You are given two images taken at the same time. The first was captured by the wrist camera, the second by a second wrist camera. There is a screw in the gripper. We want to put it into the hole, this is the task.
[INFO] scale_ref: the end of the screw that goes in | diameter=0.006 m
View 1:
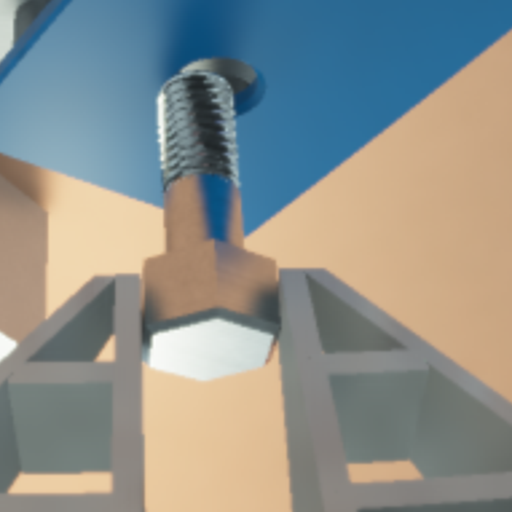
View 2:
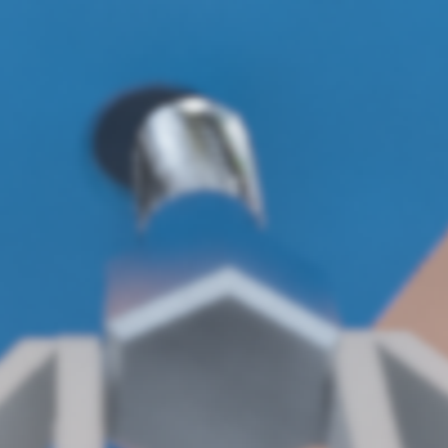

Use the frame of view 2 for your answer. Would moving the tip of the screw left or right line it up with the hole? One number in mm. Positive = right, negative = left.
-1.8
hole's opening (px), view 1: [217, 89]
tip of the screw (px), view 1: [195, 92]
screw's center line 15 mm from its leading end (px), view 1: [204, 252]
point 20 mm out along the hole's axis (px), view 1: [233, 309]
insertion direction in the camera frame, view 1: [0.00, -0.81, 0.59]
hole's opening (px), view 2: [156, 152]
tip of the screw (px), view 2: [191, 152]
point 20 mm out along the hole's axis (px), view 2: [172, 353]
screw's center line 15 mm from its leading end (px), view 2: [208, 295]
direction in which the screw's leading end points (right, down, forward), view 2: [0.03, -0.42, 0.91]
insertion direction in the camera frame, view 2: [0.03, -0.42, 0.91]
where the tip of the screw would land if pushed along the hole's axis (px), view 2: [191, 150]
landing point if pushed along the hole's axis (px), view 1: [195, 90]
